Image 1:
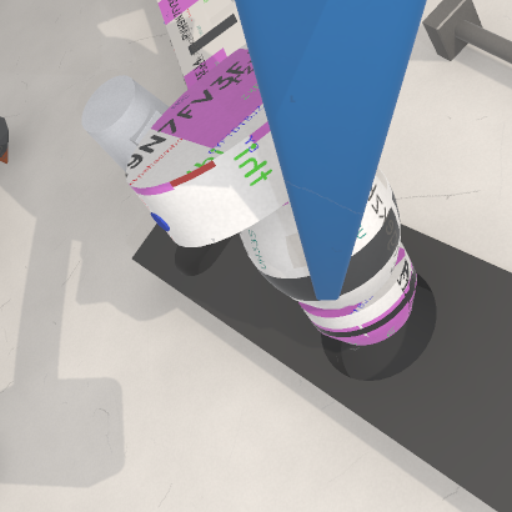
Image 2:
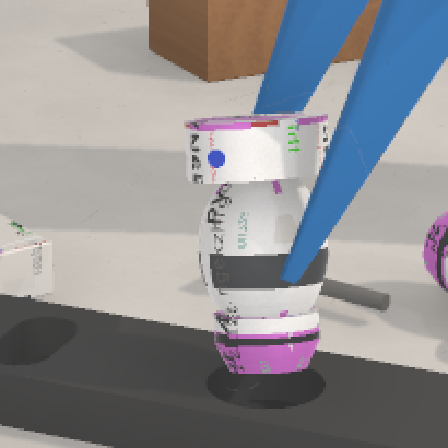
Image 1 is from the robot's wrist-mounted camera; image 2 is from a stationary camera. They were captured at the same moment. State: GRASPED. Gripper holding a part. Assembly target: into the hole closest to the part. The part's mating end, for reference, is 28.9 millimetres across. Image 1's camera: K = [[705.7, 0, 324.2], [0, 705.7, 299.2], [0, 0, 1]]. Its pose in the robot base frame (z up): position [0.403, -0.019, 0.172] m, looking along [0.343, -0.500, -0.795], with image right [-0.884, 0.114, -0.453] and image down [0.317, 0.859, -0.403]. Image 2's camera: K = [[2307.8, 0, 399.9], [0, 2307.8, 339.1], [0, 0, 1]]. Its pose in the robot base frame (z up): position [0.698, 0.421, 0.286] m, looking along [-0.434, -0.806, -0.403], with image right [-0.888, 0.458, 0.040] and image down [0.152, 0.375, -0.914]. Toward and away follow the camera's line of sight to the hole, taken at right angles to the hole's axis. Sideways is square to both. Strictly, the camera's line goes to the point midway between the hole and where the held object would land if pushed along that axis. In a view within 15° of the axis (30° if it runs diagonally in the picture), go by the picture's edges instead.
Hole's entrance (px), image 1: [376, 320]
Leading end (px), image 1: [373, 312]
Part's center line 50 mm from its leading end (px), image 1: [285, 163]
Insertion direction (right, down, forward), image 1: [0.45, 0.40, 0.80]
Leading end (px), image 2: [268, 368]
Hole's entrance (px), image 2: [265, 383]
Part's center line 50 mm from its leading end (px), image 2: [260, 187]
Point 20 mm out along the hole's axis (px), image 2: [267, 317]
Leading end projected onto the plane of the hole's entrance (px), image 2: [268, 382]
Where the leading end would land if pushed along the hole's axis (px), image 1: [379, 318]
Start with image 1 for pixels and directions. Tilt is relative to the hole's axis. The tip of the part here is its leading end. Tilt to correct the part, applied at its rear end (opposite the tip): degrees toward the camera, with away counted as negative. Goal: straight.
12°
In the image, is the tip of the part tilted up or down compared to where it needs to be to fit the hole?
down
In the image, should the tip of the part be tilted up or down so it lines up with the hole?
up
